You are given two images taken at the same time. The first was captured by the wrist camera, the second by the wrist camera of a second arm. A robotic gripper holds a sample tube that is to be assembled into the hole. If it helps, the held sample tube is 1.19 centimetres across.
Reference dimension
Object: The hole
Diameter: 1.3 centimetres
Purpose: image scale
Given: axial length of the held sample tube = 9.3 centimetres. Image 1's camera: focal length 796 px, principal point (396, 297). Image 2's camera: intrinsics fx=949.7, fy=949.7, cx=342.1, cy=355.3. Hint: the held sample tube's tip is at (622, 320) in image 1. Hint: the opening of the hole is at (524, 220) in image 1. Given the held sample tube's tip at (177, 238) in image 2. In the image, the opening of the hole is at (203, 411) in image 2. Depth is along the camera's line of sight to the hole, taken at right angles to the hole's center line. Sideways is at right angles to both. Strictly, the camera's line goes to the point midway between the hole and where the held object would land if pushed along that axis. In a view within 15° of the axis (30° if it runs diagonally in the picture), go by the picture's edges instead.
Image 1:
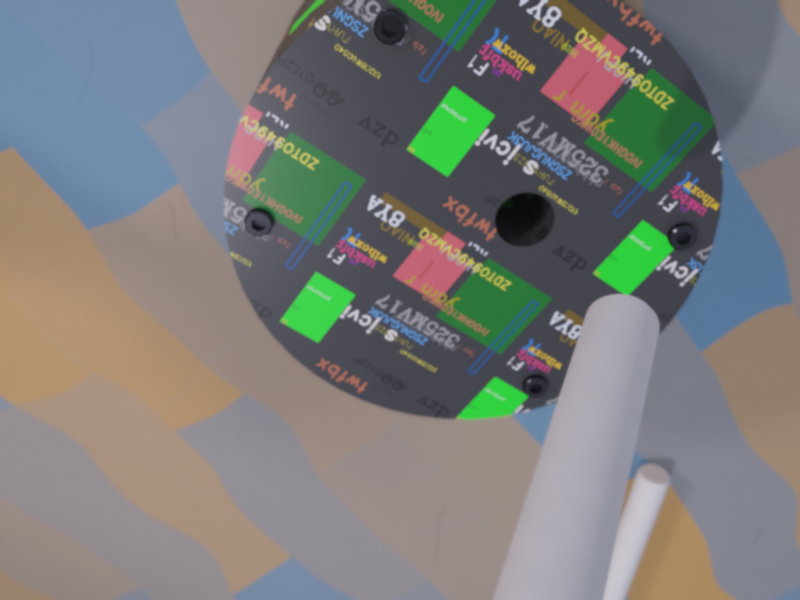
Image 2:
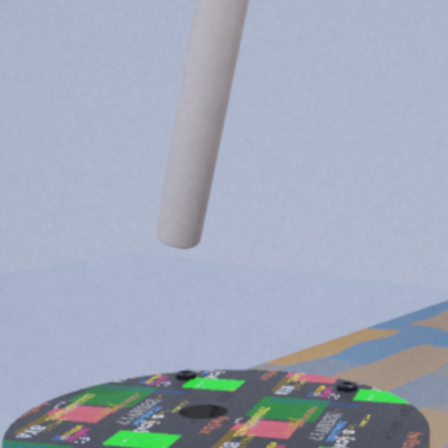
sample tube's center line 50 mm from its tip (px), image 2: (212, 53)
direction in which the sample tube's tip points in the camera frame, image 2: [-0.25, 0.82, 0.51]
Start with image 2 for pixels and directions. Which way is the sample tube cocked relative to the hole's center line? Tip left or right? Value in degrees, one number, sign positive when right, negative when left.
-11.2
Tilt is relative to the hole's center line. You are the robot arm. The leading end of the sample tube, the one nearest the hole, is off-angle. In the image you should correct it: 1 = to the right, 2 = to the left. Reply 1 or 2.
1
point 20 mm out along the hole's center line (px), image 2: (201, 339)
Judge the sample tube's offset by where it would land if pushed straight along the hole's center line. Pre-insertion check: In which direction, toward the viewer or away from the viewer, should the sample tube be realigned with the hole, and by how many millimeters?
Toward the viewer, 8.7 mm
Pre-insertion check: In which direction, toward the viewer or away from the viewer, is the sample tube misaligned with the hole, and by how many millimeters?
Away from the viewer, 8.7 mm
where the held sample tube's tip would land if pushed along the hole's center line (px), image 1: (571, 206)
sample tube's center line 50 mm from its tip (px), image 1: (556, 568)
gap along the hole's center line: 45.4 mm
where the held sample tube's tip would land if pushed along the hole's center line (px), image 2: (182, 403)
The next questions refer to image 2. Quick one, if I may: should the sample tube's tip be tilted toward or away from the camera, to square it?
Toward
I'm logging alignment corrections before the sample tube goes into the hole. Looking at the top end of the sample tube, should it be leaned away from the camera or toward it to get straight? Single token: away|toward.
away
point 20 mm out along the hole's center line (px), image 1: (538, 264)
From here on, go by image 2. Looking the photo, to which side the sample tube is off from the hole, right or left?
Left
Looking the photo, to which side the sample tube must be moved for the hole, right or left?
Right
